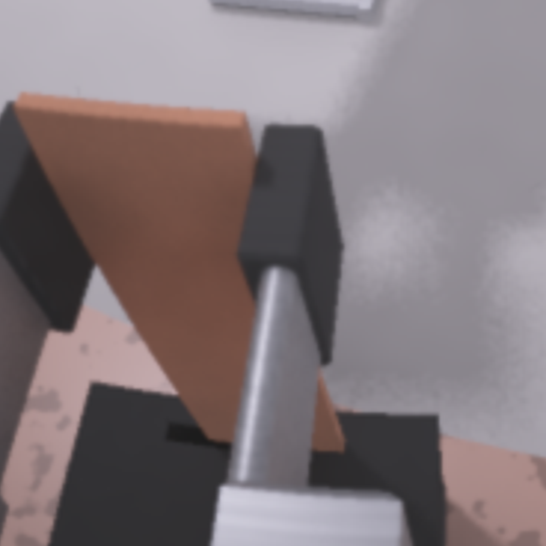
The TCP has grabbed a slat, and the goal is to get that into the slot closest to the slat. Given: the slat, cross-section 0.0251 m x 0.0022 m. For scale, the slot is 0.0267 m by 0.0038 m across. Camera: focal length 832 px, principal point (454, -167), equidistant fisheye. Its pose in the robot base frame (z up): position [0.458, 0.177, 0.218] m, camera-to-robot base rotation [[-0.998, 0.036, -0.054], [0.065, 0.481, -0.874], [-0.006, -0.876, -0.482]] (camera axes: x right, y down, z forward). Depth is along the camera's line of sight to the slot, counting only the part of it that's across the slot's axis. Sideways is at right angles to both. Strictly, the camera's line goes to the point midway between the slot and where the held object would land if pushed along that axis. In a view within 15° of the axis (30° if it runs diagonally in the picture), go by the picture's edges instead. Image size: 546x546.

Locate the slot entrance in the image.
(235, 440)
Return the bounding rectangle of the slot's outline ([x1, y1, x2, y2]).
[165, 422, 306, 456]
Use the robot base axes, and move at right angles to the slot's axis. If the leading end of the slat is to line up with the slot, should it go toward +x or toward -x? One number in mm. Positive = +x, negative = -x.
8.0
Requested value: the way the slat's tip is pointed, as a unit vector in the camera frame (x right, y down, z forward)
[0.01, 0.88, 0.48]
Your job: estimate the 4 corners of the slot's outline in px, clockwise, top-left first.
(168, 422), (306, 438), (304, 456), (165, 439)
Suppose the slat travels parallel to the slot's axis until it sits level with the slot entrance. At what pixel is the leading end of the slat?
(277, 443)
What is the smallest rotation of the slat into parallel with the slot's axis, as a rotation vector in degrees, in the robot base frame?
[0, 0, 0]
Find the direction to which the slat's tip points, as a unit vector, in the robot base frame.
[0.00, 0.00, -1.00]
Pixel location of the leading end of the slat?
(276, 441)
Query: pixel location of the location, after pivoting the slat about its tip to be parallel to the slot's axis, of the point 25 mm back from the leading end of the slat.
(249, 391)
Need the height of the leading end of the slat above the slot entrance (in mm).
1.2
